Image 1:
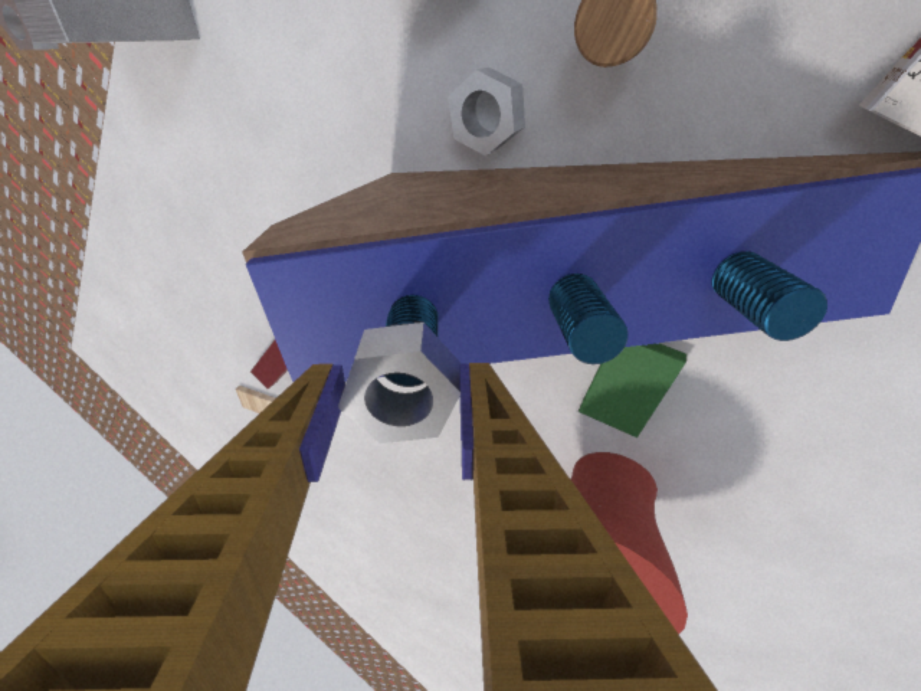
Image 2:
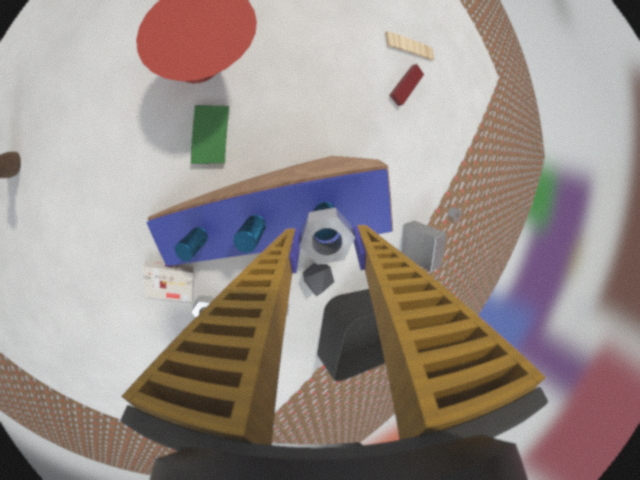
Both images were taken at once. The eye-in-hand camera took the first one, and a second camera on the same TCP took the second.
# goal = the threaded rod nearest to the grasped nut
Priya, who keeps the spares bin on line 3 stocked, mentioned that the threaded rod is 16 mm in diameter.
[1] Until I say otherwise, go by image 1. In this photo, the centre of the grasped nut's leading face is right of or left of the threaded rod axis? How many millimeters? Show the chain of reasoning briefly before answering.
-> Leading end at (404, 367), threaded rod at (407, 365)
Gap along the axis ≈ 1.4 mm
Pushed straight on, it lands at (404, 364)
Its miss has a component of 3.1 px left
Scale that way ≈ 3.81 px/mm
Offset = 3.1 / 3.81 = 0.8 mm
=> Left, 0.8 mm
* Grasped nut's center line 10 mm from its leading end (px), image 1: (400, 391)
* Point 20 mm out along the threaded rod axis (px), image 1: (401, 414)
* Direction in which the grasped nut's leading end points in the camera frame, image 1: [-0.02, -0.52, 0.85]
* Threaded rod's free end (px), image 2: (325, 229)
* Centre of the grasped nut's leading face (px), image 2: (326, 230)
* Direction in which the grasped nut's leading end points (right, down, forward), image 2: [0.00, -0.44, 0.90]
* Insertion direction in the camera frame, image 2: [0.02, -0.44, 0.90]
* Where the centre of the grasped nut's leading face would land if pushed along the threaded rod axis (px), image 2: (326, 229)

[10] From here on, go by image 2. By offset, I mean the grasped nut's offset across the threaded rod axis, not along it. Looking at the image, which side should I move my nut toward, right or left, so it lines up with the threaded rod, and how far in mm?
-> Left, 0.8 mm

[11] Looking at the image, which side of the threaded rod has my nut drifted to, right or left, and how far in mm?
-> Right, 0.8 mm
